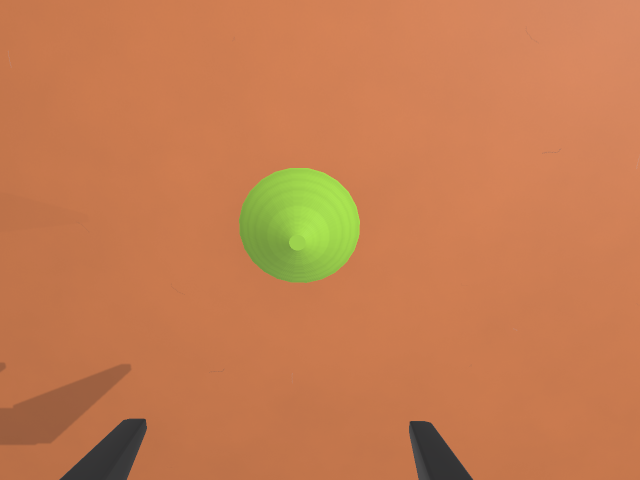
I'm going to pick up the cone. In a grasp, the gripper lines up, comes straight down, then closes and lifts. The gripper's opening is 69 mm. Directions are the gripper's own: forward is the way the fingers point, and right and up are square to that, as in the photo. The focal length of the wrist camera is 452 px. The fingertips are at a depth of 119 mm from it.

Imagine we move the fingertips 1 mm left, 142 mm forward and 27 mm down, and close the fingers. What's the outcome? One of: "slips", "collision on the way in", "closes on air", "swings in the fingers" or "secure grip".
closes on air

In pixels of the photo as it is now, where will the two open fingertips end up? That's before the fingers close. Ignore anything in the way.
[238, 287] and [358, 288]

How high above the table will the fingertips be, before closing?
14 mm
